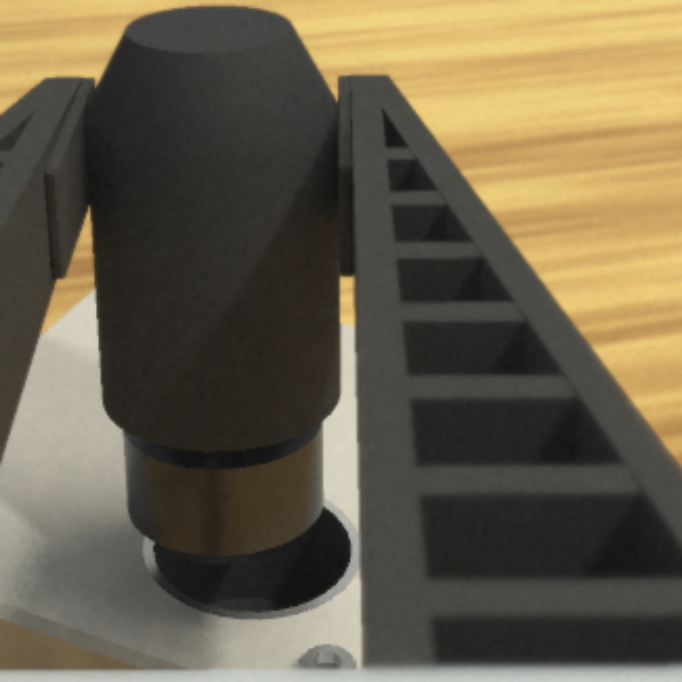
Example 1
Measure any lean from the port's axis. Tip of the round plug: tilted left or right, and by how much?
Right by 3°
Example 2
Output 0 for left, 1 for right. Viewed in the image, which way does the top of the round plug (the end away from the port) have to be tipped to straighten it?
1
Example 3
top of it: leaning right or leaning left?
left
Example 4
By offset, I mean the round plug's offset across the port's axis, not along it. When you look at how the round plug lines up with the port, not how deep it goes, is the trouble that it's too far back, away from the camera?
No
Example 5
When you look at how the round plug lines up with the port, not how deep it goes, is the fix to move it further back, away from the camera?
Yes
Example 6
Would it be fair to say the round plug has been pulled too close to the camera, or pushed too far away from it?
pulled
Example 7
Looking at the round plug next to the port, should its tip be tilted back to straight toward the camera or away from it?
Its tip should be tilted back away from the camera.
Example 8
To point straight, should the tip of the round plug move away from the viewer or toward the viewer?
away
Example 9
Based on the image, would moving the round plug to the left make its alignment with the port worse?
Yes
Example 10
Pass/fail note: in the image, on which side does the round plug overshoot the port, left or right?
Left
